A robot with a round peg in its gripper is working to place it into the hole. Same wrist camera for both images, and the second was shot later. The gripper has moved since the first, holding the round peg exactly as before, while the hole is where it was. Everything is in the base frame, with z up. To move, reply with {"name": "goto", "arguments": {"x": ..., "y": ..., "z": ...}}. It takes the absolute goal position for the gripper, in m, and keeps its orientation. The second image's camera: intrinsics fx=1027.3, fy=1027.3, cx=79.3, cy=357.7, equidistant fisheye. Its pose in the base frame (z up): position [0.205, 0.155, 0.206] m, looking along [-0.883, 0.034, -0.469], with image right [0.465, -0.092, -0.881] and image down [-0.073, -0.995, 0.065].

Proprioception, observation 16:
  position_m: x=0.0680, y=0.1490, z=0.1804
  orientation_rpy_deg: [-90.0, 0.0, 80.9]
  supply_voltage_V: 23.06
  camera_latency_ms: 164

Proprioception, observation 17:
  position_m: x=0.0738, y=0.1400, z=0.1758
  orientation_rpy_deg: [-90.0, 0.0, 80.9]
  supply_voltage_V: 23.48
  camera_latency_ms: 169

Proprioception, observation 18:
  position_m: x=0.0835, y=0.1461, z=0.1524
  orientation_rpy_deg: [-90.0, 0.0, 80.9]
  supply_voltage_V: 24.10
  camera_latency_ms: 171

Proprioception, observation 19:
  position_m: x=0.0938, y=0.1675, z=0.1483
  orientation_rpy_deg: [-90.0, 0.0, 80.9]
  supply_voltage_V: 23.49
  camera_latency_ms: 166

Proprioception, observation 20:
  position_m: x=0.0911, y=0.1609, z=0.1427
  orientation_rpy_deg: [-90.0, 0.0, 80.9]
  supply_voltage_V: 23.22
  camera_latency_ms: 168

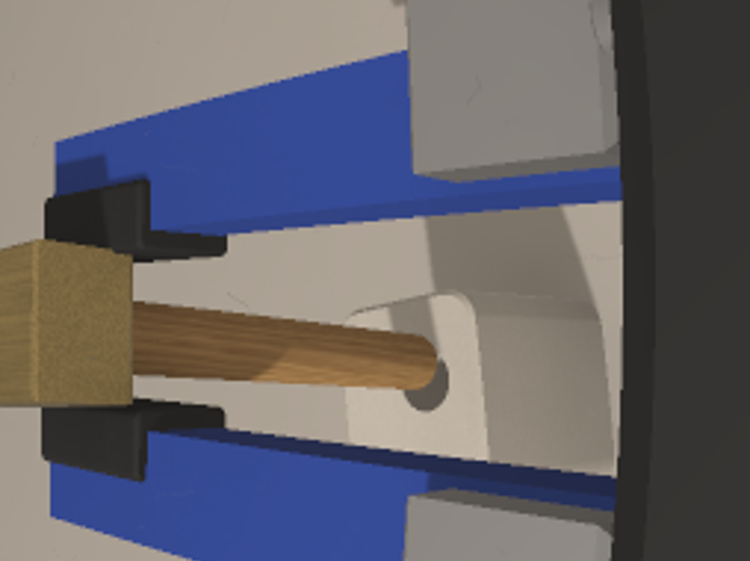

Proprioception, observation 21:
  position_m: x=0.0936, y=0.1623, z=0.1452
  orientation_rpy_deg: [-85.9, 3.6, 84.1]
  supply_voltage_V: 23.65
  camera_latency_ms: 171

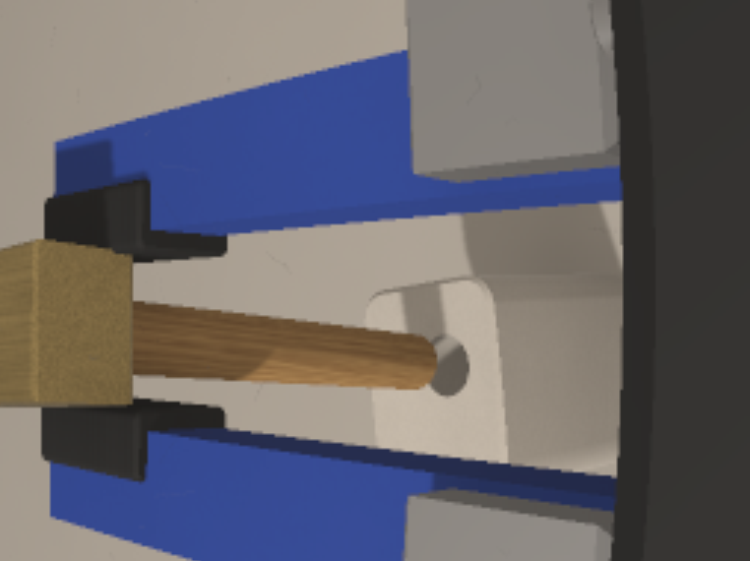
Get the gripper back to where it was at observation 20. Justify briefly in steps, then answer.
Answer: Now at x=0.0936, y=0.1623, z=0.1452
Move by x=-0.0025, y=-0.0014, z=-0.0025
x: 0.0936 - 0.0025 = 0.0911
y: 0.1623 - 0.0014 = 0.1609
z: 0.1452 - 0.0025 = 0.1427
So: {"name": "goto", "arguments": {"x": 0.0911, "y": 0.1609, "z": 0.1427}}
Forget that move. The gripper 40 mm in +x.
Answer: {"name": "goto", "arguments": {"x": 0.1336, "y": 0.1623, "z": 0.1452}}
